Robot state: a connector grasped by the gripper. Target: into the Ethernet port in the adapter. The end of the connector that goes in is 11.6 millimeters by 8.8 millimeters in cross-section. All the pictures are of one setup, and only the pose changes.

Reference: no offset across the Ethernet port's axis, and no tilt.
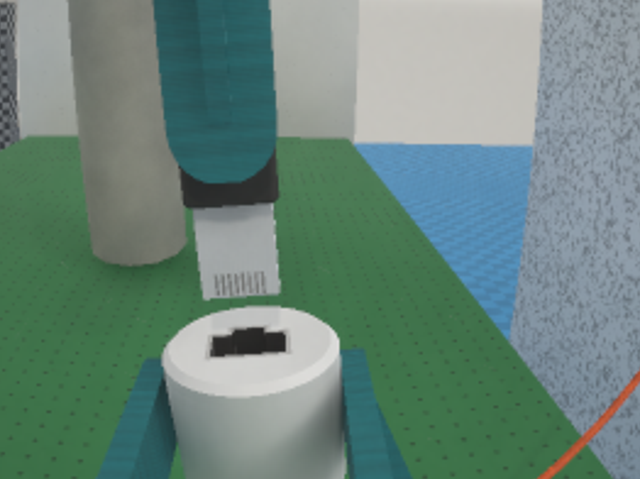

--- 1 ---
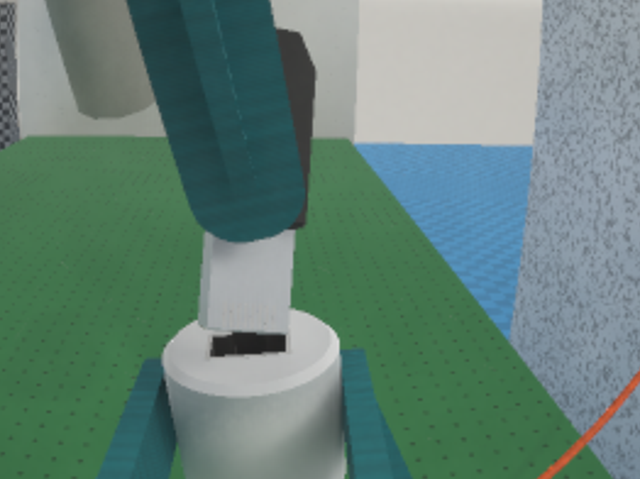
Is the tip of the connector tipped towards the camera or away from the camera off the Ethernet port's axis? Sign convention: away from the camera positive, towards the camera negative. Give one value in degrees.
-23
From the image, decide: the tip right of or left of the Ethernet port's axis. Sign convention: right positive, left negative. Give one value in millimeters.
-0.7
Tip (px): (242, 330)
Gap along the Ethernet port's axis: 7.9 mm

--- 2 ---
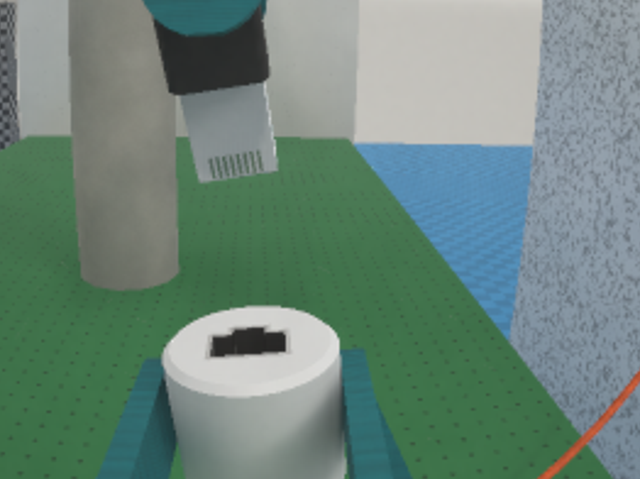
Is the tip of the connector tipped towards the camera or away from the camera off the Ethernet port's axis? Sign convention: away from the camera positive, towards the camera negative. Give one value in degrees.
16
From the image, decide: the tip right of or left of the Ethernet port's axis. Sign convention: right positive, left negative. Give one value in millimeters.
1.3
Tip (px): (238, 167)
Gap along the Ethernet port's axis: 28.8 mm

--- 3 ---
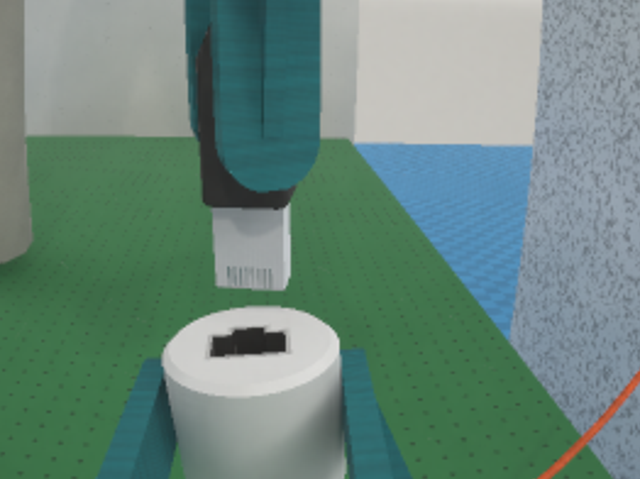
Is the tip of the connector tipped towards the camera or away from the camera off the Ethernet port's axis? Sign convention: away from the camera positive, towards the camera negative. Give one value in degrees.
2
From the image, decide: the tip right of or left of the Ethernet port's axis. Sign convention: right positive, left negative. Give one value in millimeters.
2.1
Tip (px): (254, 281)
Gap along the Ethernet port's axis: 6.9 mm

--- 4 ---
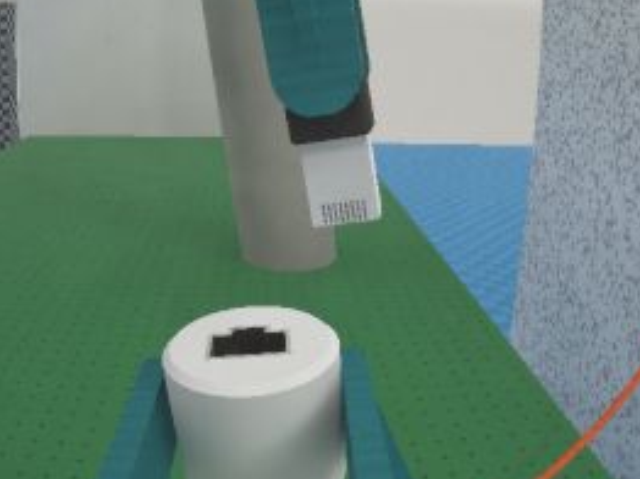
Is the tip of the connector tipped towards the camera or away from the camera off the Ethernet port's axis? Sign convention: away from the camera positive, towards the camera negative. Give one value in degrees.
-5
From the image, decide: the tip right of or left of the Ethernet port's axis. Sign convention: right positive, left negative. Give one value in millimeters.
18.3
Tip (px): (348, 219)
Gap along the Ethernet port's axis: 14.8 mm
